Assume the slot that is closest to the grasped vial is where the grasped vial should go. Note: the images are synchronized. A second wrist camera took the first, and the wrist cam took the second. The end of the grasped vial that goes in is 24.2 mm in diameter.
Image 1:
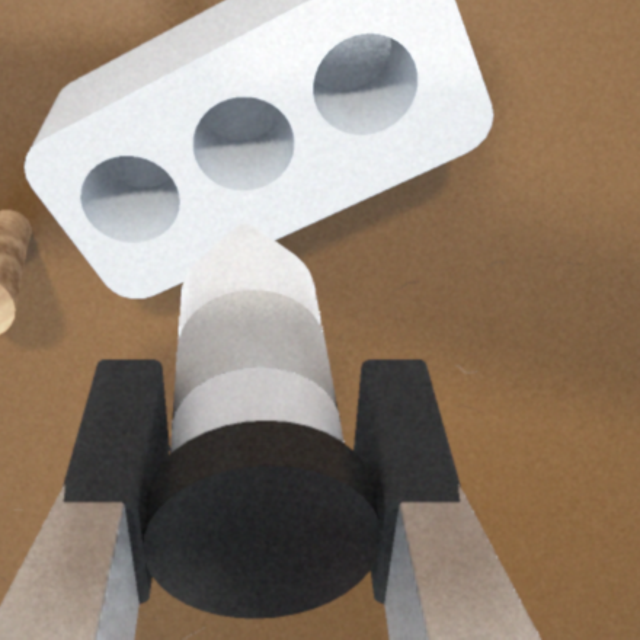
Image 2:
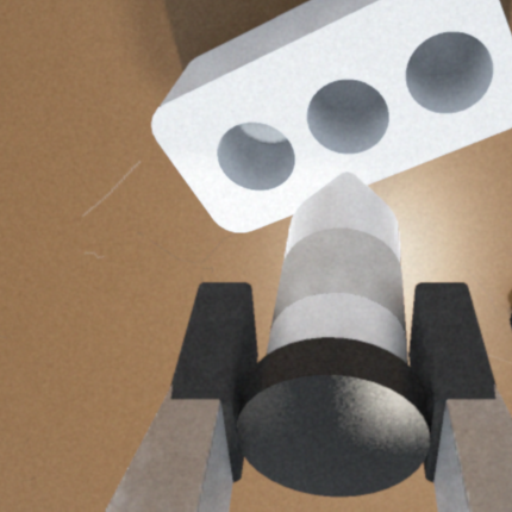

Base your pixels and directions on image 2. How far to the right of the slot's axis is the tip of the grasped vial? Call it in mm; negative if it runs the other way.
+1.0
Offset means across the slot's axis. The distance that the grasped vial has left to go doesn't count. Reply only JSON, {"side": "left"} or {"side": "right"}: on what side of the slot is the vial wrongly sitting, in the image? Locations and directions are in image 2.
{"side": "right"}
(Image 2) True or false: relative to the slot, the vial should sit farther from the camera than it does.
True
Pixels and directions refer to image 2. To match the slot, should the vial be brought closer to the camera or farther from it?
Farther
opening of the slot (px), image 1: (243, 145)
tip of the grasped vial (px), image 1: (244, 236)
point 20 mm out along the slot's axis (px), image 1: (246, 181)
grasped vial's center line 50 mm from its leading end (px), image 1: (254, 408)
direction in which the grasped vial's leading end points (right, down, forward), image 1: [-0.05, -0.53, 0.85]
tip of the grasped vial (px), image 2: (347, 181)
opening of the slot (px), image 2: (347, 118)
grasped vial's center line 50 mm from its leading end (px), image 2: (338, 325)
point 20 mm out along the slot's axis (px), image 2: (345, 148)
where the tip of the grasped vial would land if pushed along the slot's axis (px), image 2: (351, 112)
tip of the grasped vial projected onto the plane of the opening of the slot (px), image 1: (239, 152)
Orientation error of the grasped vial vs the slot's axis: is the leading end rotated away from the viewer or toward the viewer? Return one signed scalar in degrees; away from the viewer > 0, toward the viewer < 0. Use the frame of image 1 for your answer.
0.0
